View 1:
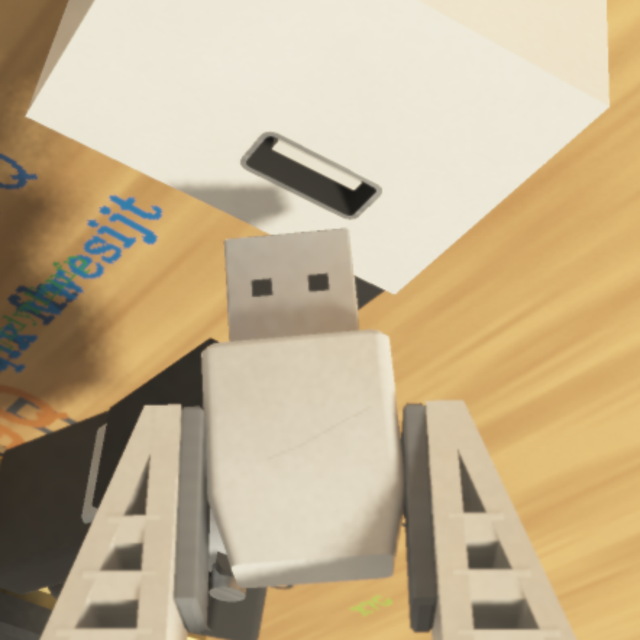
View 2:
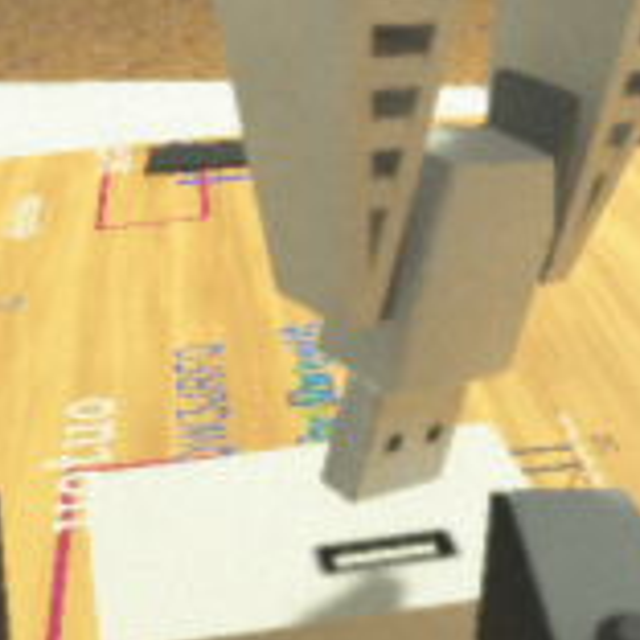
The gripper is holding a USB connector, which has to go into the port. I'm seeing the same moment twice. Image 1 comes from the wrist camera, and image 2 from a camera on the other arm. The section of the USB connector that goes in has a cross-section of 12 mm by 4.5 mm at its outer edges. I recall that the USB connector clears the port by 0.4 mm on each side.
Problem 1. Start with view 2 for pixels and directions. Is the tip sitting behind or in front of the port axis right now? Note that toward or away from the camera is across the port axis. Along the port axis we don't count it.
In front
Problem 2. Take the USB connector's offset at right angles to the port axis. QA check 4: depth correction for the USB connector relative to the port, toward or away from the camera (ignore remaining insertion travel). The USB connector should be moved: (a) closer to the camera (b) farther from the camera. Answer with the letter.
b
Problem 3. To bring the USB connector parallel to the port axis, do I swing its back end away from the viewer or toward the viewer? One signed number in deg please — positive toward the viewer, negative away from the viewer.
-1.2
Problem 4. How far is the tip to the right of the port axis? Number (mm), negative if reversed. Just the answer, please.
-0.3
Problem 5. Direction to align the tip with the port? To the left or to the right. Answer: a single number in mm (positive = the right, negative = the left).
0.3
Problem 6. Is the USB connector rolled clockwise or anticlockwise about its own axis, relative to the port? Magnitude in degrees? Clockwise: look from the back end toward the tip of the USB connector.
Anticlockwise, 33.5 degrees
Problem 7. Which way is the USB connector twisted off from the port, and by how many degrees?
Counterclockwise, 33.5°
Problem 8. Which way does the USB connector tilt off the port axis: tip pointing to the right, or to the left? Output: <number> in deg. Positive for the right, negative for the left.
-16.4
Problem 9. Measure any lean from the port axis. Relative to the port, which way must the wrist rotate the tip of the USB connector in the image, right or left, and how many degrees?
Right, 16.4 degrees
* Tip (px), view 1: (287, 243)
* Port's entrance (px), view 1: (311, 176)
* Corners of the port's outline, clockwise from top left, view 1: (268, 133), (379, 189), (351, 217), (243, 163)
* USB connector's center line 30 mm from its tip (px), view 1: (311, 547)
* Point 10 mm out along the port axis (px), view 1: (298, 252)
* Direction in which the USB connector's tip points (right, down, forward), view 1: [-0.04, -0.88, 0.48]
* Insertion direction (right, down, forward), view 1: [0.17, -0.76, 0.63]
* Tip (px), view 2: (380, 481)
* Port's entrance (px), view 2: (386, 551)
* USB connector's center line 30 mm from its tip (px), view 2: (468, 169)
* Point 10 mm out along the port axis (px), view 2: (382, 455)
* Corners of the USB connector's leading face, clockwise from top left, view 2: (316, 481), (407, 457), (441, 481), (351, 507)
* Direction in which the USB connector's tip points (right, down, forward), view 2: [-0.20, 0.84, 0.51]
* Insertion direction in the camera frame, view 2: [0.09, 0.87, 0.48]
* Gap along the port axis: 8.2 mm
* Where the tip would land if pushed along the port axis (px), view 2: (383, 560)
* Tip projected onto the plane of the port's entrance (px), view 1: (298, 182)
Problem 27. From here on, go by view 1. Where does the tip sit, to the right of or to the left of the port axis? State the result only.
Left
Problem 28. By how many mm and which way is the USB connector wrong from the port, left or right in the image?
1.2 mm left
